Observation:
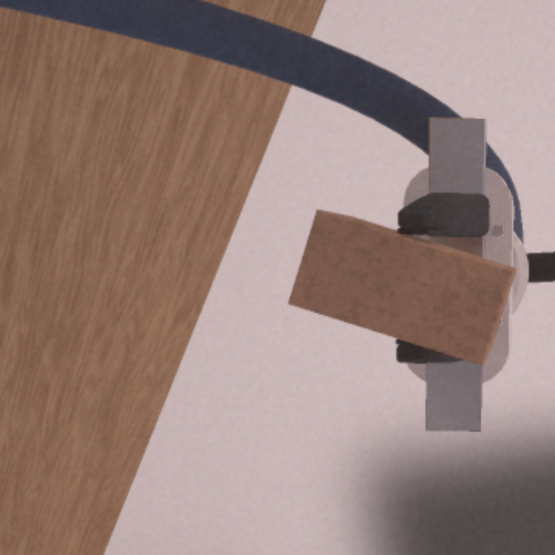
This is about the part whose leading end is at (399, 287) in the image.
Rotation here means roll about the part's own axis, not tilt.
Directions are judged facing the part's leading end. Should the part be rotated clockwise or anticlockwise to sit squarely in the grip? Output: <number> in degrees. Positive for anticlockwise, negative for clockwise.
+17

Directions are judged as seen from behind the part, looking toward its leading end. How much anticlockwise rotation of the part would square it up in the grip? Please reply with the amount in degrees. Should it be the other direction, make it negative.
-17

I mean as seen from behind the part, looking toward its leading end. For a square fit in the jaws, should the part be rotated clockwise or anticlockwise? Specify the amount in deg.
clockwise, 17 degrees

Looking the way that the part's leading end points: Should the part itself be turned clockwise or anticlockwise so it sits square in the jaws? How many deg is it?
clockwise, 17 degrees
